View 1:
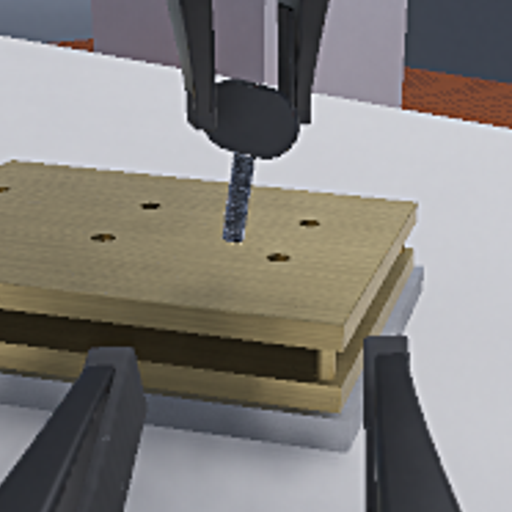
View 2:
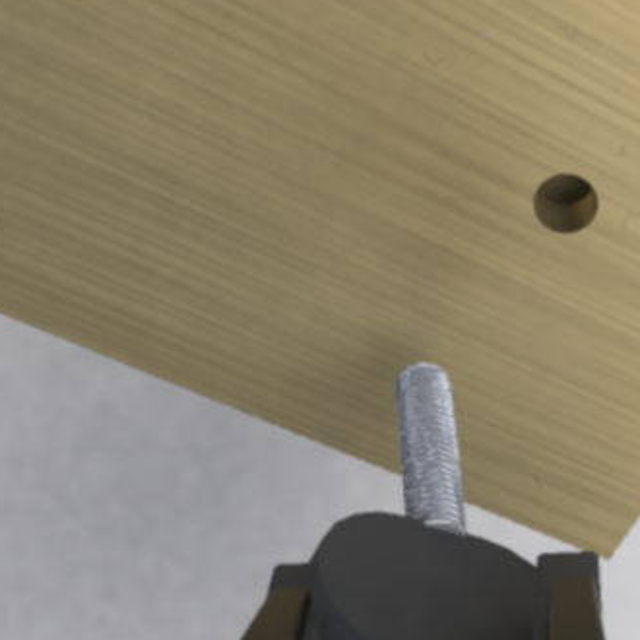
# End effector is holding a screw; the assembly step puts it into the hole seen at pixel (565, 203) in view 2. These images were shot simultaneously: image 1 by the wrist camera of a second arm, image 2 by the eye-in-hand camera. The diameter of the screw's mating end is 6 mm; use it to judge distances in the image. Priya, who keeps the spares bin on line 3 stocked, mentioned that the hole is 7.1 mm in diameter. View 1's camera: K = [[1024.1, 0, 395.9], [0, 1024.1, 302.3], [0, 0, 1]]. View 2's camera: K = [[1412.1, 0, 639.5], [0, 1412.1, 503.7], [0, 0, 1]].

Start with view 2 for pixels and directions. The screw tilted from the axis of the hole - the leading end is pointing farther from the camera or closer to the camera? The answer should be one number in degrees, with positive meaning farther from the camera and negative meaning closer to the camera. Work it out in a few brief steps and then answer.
If it were straight, the screw would be seen about 32° from end-on
It's seen about 39° from end-on
Its back end leans 39 - 32 = 7° farther from the camera, so its leading end points closer to the camera
Answer: -7
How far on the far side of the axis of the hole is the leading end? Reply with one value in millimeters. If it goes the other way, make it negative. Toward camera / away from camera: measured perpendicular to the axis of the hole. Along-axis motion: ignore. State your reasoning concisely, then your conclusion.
View 2: leading end at (422, 383), hole at (565, 203)
View 1: leading end at (232, 239), hole at (278, 257)
Let g be the gap along the axis, d the offset away from view 2's camera, and s the offset to the right in view 2
s ≈ -14.7 mm
In view 2 it looks 18.5 mm out along the axis: 0.42 g + 0.9 d + 0.1 s = 18.5
In view 1 it looks 4.7 mm out along the axis: 0.94 g - 0.33 d + 0.05 s = 4.7
Solving: g = 11.7 mm, d = 16.7 mm
Answer: 16.7
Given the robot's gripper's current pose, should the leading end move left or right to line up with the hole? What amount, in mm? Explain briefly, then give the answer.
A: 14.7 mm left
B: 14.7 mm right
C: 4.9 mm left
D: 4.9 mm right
Leading end at (422, 383), hole at (565, 203)
Gap along the axis ≈ 11.6 mm
Pushed straight in, it lands at (428, 329)
Its miss has a component of 131.2 px left
Scale that way ≈ 8.95 px/mm
Offset = 131.2 / 8.95 = 14.7 mm
Answer: B
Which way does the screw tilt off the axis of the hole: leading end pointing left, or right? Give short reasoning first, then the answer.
Leading end at (422, 383)
30 mm back along its center line: (441, 582)
If it were straight, that would be at (402, 557)
The difference has a component of 39.0 px right
At about 10.89 px/mm, that's 39.0 / 10.89 = 3.6 mm
Its back end leans asin(3.6 / 30) = 7° that way, so its leading end points left
Answer: Left
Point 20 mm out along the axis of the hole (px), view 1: (279, 190)
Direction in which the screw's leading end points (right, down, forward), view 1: [-0.20, 0.88, 0.43]
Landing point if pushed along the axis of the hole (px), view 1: (232, 280)
